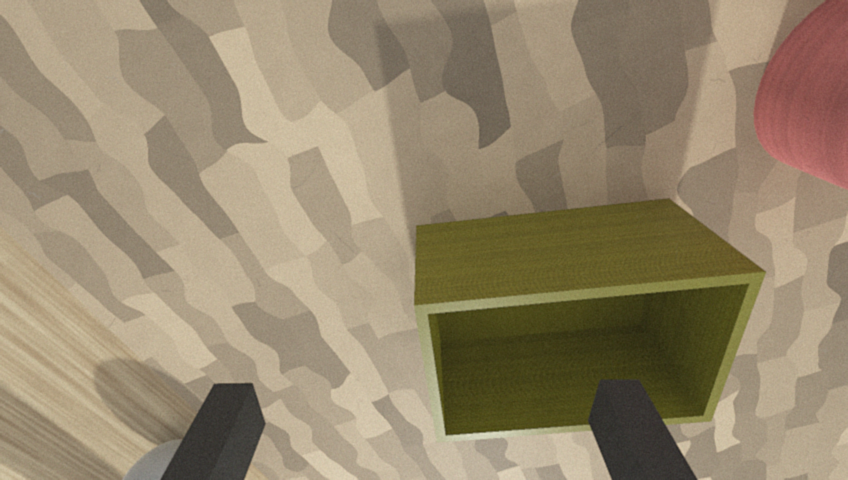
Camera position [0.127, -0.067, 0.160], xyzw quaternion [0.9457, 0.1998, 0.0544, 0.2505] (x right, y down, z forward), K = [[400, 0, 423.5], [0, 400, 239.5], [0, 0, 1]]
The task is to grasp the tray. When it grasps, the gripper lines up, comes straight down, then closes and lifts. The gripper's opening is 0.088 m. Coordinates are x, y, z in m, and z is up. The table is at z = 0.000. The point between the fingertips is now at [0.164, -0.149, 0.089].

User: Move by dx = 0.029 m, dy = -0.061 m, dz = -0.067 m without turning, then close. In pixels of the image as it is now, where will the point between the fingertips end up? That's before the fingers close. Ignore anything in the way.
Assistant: [428, 378]

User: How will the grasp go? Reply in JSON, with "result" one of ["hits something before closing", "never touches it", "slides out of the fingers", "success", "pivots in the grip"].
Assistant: {"result": "hits something before closing"}

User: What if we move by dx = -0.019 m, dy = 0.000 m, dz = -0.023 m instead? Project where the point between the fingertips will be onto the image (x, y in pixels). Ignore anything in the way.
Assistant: [370, 318]

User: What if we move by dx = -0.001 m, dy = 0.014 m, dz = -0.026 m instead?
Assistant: [441, 297]
